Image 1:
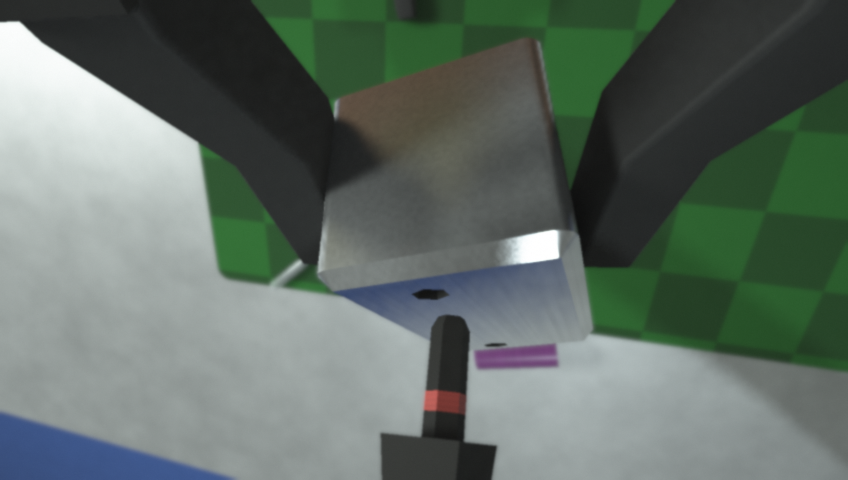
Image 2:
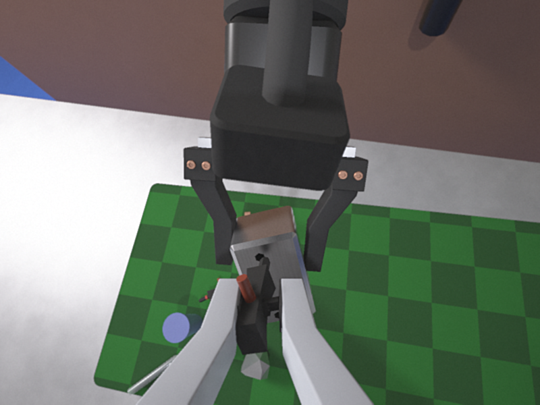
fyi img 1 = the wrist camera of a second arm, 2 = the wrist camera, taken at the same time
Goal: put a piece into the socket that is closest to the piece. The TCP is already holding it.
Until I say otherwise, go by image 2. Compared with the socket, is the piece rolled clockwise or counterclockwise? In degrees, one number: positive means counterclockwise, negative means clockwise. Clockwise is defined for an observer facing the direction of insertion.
+4
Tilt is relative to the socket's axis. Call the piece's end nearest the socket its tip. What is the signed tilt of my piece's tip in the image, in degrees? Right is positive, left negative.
7°
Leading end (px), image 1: (451, 318)
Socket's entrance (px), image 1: (430, 294)
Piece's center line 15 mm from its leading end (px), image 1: (443, 435)
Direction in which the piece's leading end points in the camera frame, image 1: [0.10, -0.89, 0.44]
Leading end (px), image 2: (265, 259)
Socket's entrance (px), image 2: (259, 257)
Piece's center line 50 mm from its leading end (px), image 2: (248, 339)
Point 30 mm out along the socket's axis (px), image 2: (258, 297)
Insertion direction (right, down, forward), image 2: [-0.01, -0.41, 0.91]
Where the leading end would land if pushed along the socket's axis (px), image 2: (265, 254)
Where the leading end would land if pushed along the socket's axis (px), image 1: (450, 290)
